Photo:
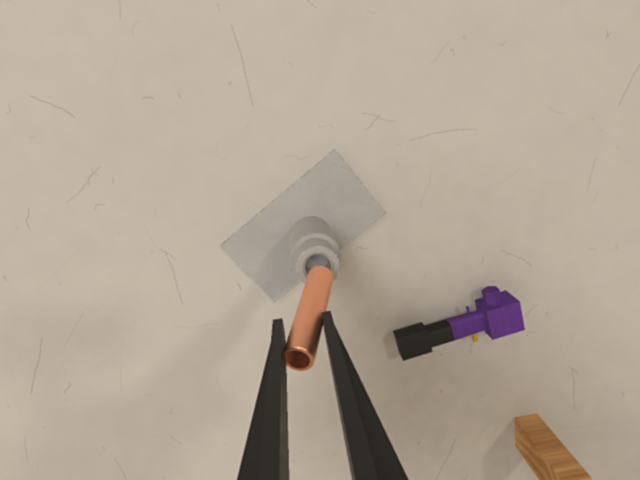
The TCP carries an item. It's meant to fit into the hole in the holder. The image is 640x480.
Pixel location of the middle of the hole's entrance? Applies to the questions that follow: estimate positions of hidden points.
x=318, y=267
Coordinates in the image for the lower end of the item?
x=320, y=276
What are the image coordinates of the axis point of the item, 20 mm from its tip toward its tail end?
x=312, y=308
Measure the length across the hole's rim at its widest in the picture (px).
26
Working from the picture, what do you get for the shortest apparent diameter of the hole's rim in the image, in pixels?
24
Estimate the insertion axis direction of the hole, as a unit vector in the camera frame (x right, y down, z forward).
[-0.08, -0.28, 0.96]
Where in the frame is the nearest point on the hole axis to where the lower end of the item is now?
x=320, y=276
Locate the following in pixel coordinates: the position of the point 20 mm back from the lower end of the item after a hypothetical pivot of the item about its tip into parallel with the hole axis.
x=325, y=296
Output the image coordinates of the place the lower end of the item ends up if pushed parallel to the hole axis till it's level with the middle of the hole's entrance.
x=318, y=267
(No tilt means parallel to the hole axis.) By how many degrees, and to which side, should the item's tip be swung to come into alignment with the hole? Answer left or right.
16.6 degrees, left
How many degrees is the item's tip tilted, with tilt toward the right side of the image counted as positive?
16.6°
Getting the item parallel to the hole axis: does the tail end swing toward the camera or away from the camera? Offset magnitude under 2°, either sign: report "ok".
Toward
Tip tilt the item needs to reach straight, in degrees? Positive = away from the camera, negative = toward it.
+11.7°
